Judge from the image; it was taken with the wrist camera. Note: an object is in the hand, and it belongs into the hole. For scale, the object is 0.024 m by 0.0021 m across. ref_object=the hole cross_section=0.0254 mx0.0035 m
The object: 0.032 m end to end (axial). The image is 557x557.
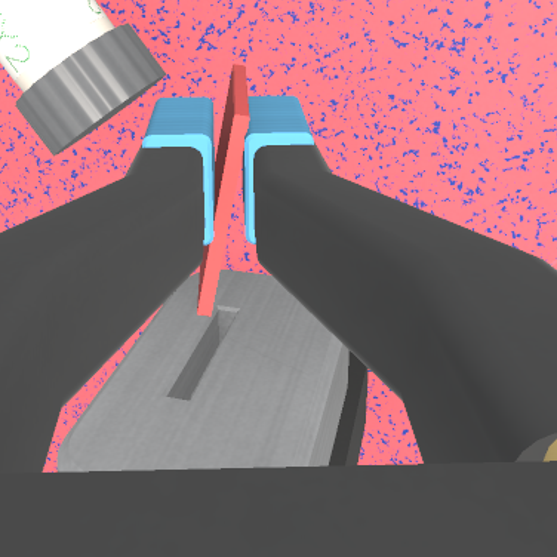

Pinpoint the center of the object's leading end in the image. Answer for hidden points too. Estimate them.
x=205, y=272
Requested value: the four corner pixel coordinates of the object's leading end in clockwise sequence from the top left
x=201, y=234, x=213, y=236, x=210, y=317, x=196, y=315
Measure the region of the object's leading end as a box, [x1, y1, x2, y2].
[196, 234, 213, 317]
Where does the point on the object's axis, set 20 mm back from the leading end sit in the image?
x=226, y=161
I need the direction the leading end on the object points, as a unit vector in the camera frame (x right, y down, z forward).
[-0.17, 0.91, 0.37]
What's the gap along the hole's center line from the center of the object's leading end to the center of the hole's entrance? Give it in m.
0.0126 m
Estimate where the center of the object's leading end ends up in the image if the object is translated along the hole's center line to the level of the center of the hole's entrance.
x=207, y=338
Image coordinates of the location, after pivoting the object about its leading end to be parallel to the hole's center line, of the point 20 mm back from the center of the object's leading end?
x=202, y=156
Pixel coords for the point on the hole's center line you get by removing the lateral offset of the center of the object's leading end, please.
x=202, y=280
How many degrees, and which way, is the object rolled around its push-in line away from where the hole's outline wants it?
18° counterclockwise.
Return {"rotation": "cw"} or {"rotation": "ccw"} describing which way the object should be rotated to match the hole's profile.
{"rotation": "cw"}
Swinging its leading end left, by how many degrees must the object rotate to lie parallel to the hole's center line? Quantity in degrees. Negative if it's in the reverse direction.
-11
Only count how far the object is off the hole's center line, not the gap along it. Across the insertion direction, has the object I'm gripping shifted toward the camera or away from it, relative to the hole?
It has shifted away from the camera.
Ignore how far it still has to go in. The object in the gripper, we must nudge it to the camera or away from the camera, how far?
To the camera, 2.6 mm.
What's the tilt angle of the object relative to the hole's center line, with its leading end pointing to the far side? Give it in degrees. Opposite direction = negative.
+4
